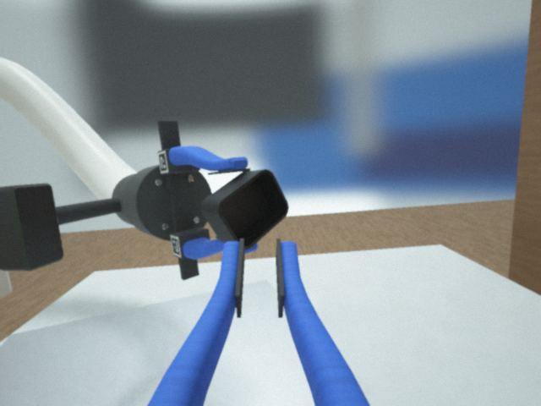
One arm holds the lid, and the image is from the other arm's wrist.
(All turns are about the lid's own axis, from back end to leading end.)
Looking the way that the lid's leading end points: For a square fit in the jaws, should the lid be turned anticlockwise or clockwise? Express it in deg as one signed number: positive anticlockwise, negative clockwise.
+25
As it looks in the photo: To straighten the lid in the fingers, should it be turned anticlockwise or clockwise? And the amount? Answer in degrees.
25 degrees clockwise
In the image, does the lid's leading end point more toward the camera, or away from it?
toward
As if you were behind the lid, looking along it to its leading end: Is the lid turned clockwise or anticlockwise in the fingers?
clockwise
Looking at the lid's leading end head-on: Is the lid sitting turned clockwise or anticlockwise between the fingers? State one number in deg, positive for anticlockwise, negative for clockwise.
+25
